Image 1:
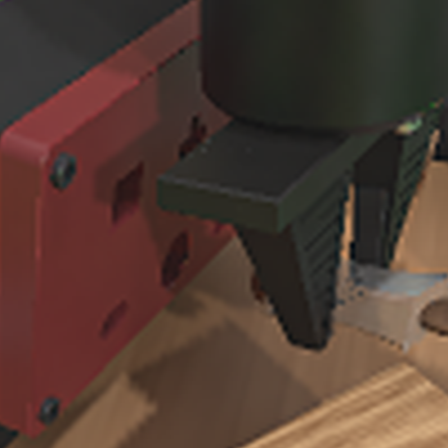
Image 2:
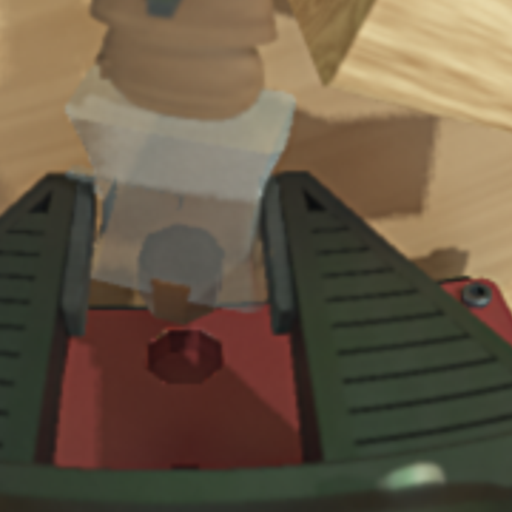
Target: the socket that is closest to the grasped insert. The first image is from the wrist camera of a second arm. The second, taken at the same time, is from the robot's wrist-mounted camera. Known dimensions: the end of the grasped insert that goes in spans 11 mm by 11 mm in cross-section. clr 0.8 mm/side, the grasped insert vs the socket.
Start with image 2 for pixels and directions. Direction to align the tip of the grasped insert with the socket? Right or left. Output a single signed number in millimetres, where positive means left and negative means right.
0.1

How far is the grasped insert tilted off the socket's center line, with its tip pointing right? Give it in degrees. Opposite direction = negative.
-2

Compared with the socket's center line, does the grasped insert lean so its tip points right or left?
Left

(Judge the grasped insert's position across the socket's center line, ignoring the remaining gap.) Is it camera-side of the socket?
Yes.

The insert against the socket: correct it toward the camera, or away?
away

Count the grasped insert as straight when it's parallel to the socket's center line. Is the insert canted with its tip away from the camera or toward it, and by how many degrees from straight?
Tip away from the camera, 10°
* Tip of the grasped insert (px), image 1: [262, 272]
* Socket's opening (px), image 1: [175, 260]
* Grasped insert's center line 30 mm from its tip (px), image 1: [398, 304]
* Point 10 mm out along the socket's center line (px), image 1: [215, 276]
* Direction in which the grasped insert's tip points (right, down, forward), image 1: [-0.83, -0.30, 0.47]
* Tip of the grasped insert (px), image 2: [181, 293]
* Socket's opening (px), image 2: [184, 355]
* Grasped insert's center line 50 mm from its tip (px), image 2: [180, 3]
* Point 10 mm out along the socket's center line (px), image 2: [181, 315]
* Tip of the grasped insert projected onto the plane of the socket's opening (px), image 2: [186, 378]
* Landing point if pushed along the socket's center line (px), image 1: [177, 239]

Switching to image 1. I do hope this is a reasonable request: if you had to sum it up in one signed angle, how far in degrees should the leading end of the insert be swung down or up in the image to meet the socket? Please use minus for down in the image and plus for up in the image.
+7°
